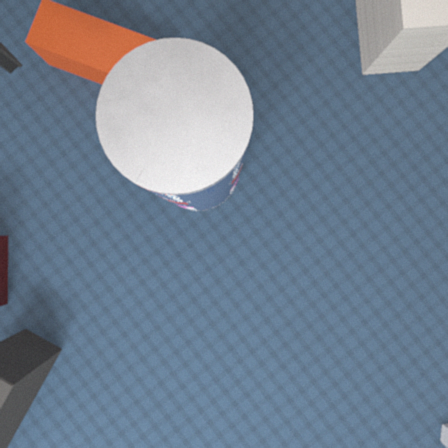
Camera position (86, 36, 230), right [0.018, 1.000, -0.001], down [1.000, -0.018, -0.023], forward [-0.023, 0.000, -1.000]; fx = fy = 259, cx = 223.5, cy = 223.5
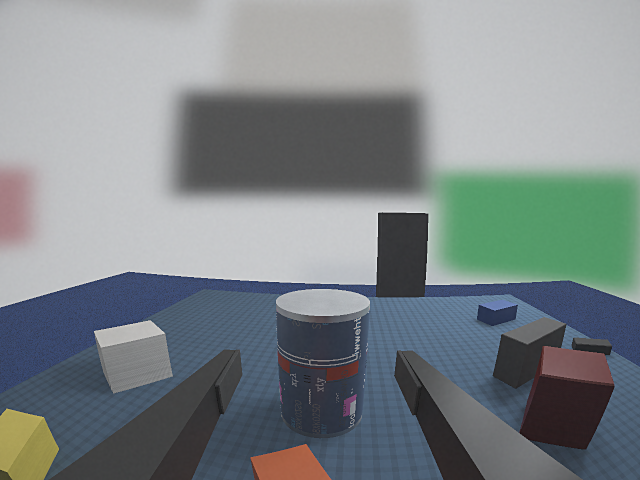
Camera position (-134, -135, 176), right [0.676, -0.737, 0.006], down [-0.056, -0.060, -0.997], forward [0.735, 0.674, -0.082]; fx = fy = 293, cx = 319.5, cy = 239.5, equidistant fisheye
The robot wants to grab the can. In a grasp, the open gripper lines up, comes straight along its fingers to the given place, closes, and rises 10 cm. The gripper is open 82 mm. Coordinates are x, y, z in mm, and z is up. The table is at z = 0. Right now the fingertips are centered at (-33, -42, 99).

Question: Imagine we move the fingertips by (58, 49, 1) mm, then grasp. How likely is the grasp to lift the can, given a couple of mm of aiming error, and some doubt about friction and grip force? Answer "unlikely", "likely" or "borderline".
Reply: likely

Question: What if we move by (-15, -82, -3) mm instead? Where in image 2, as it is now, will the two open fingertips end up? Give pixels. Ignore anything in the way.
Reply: (346, 462) and (544, 422)

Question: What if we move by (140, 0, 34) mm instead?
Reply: (382, 267) and (468, 265)

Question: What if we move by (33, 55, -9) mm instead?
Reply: (239, 333) and (350, 335)

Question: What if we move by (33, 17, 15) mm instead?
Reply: (269, 315) and (398, 315)
